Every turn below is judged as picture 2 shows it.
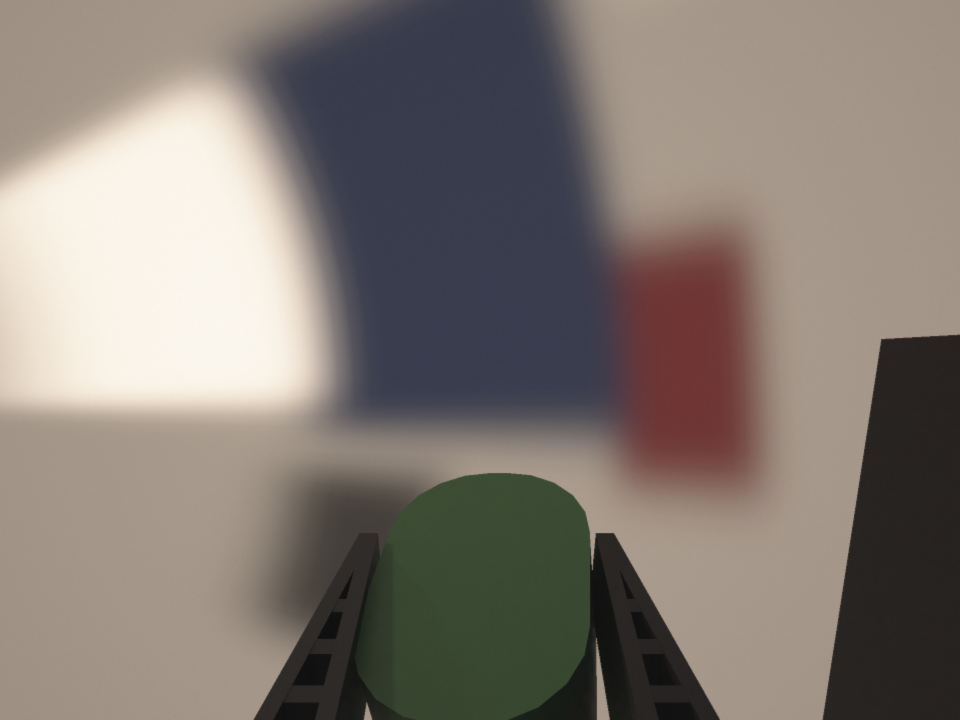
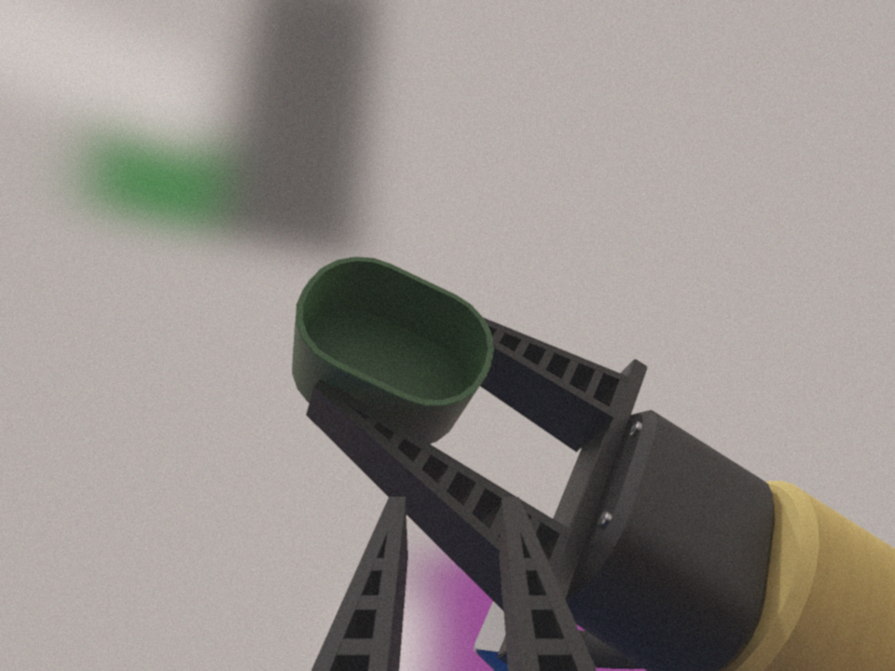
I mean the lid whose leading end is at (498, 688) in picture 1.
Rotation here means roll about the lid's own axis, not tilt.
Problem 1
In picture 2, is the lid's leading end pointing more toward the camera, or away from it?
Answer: Toward
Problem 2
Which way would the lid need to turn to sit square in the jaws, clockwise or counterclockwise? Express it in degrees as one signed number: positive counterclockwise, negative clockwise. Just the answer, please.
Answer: -7.7
